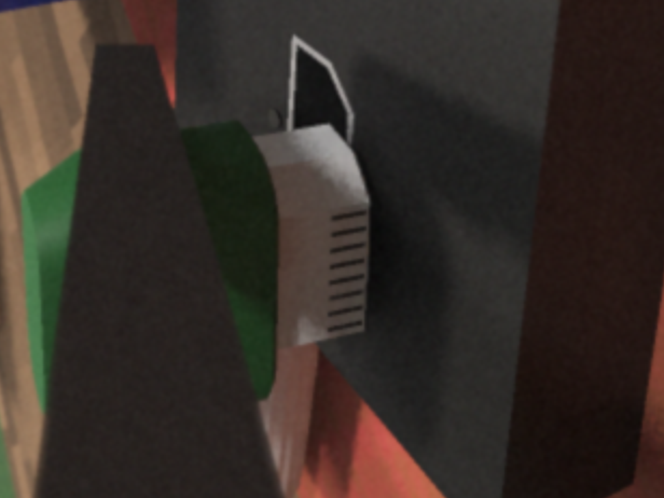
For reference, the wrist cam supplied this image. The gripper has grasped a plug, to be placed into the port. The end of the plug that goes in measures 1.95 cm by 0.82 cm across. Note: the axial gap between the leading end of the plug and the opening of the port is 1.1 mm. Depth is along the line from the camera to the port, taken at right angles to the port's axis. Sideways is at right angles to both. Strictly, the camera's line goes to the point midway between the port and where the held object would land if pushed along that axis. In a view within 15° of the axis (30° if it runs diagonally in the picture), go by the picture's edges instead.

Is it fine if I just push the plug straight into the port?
Not yet. Swing the plug's back end 5.3 degrees down in the image and 8.7 degrees towards the camera, pivoting on its leading end. Move the plug 8.0 mm up in the image and 2.1 mm away from the camera. Then push it straight in.
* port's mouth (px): (317, 154)
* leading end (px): (347, 238)
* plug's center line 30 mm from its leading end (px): (40, 299)
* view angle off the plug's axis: 67.2 degrees
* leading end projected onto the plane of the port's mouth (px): (357, 235)
